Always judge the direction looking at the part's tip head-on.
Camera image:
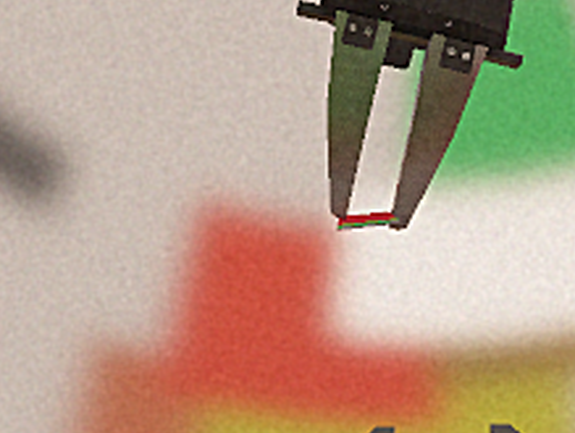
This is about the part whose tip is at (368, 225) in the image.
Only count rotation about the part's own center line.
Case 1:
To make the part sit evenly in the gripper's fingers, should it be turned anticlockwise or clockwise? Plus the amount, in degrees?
18.6° clockwise

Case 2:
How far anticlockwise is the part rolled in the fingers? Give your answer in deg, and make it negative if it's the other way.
18.6
